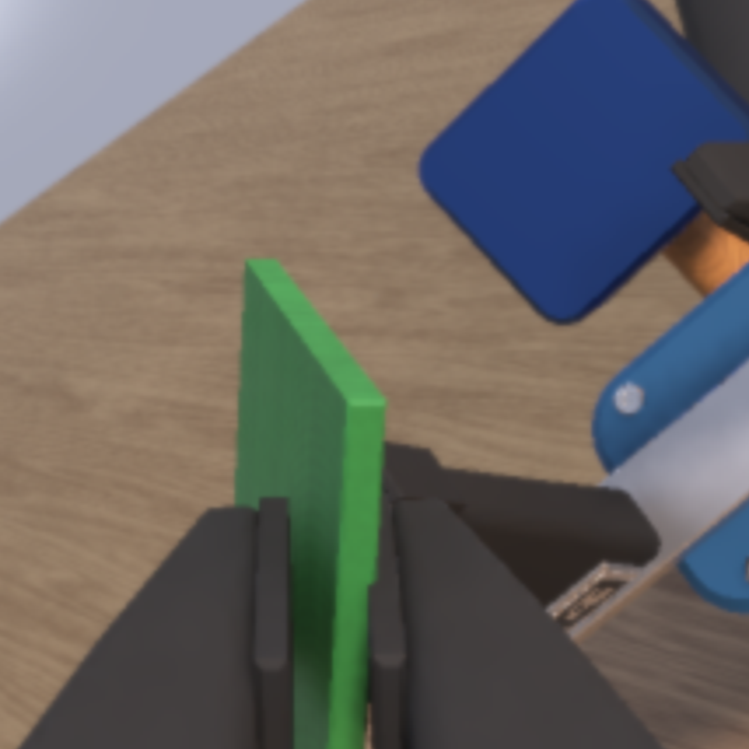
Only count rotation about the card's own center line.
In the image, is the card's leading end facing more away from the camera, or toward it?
away
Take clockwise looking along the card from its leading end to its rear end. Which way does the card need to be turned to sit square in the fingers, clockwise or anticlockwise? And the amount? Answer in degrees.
4.7° clockwise
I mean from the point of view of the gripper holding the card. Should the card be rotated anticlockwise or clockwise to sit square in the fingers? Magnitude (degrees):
4.7° anticlockwise
